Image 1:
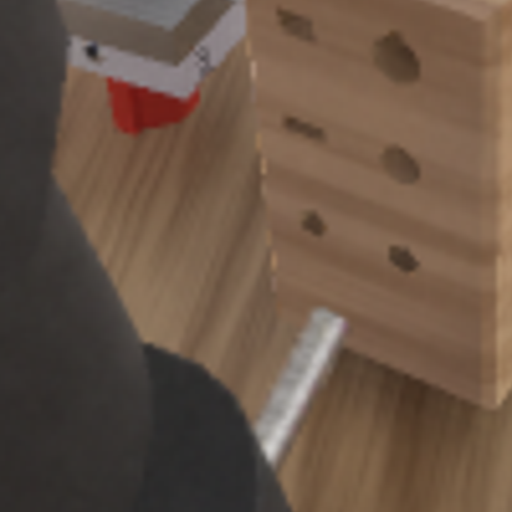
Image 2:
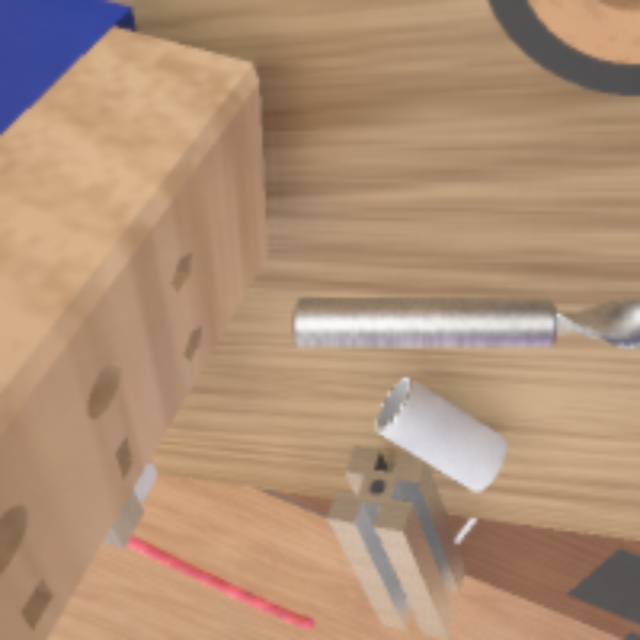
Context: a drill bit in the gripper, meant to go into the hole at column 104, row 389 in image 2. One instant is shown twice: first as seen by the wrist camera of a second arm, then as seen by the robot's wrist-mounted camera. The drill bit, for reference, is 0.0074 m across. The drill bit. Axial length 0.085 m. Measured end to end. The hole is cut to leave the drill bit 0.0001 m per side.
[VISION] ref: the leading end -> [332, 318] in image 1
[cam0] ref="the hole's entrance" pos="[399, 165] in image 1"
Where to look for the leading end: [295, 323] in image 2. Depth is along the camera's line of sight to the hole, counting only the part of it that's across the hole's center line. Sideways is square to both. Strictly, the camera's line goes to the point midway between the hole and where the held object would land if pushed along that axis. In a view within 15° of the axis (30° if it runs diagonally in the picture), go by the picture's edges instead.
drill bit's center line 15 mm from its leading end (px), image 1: [291, 397]
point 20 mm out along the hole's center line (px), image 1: [331, 240]
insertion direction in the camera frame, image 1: [0.50, -0.59, 0.64]
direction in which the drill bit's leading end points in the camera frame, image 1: [0.39, -0.80, 0.46]
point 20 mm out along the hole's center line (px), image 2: [246, 434]
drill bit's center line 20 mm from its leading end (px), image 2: [431, 323]
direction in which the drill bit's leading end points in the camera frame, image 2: [-1.00, 0.00, -0.02]
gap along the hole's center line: 18.5 mm
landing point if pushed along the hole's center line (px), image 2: [178, 288]
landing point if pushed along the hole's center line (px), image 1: [392, 248]
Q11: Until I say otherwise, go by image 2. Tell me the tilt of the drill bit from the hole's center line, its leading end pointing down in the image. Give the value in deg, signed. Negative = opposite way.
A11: +16.3
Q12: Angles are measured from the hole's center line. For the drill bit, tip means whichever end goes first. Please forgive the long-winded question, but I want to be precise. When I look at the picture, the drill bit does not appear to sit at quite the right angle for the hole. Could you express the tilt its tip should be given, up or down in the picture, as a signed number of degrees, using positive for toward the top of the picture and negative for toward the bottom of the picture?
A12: +16.3°
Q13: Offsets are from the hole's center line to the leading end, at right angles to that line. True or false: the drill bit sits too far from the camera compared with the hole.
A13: True
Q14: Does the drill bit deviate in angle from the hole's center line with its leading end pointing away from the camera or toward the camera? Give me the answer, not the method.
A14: toward
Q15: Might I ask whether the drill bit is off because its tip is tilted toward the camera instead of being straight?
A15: Yes
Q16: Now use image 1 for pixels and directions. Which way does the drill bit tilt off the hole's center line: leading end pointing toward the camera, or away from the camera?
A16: toward
